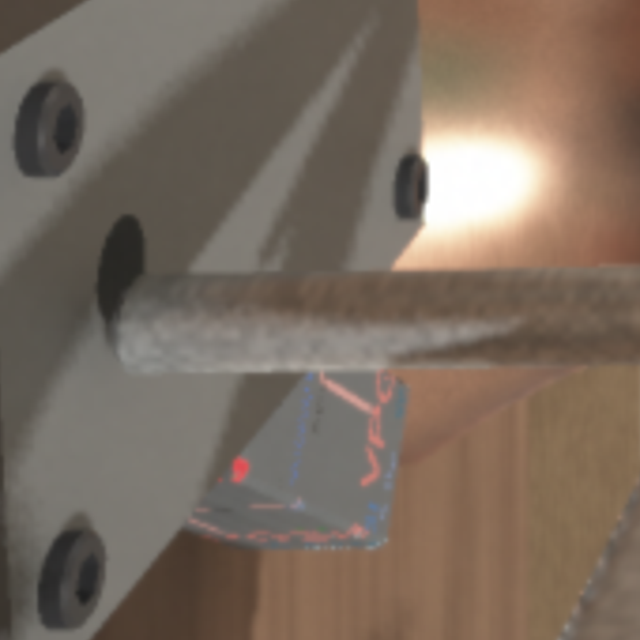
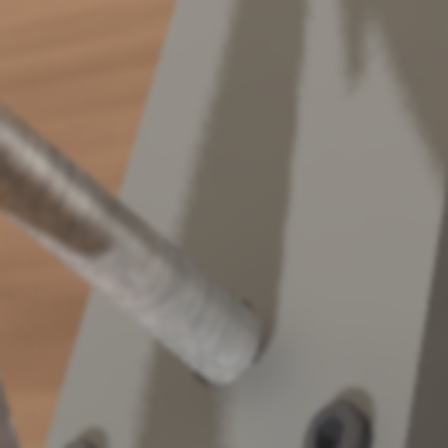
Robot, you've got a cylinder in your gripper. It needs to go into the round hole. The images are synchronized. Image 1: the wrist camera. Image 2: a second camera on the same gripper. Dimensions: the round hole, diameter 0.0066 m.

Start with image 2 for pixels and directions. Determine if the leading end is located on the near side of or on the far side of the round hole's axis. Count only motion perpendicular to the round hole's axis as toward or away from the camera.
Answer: near side
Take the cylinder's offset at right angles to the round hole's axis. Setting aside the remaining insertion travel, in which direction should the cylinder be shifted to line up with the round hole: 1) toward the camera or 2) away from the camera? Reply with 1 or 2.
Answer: 2
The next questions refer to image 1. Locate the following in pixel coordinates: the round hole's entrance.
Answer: x=121, y=270
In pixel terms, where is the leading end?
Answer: x=126, y=323
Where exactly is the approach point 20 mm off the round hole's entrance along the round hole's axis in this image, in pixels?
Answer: x=449, y=265
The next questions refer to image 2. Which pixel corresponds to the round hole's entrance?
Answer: x=224, y=341
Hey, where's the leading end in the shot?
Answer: x=238, y=351
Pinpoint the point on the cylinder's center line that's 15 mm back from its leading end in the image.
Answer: x=104, y=241
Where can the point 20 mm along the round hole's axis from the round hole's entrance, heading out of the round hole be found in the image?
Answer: x=47, y=196
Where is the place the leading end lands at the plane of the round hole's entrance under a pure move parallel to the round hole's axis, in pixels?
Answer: x=245, y=357
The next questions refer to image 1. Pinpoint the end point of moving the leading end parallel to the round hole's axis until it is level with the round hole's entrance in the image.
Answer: x=112, y=324
